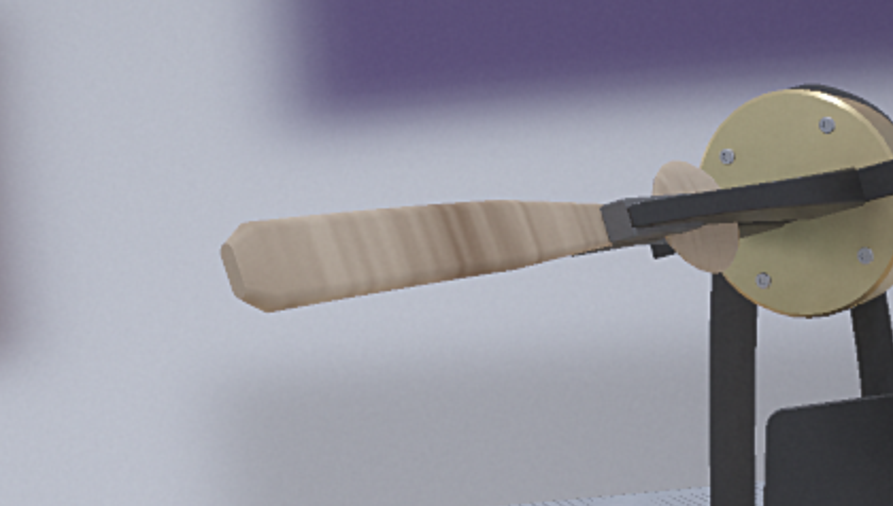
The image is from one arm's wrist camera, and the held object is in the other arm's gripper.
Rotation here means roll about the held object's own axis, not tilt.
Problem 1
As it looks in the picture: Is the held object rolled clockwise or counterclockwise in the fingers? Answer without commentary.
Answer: Counterclockwise
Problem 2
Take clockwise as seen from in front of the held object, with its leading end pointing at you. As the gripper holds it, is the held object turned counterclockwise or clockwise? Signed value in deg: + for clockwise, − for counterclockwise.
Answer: -5
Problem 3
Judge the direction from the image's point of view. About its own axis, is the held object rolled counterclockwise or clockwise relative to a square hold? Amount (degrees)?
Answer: 5° counterclockwise
